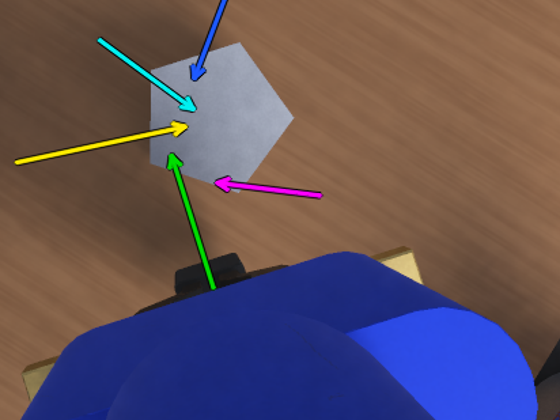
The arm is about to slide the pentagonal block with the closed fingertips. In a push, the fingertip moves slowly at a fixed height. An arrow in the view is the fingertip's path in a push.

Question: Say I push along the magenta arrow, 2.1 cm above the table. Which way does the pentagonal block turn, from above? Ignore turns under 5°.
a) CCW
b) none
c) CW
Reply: c
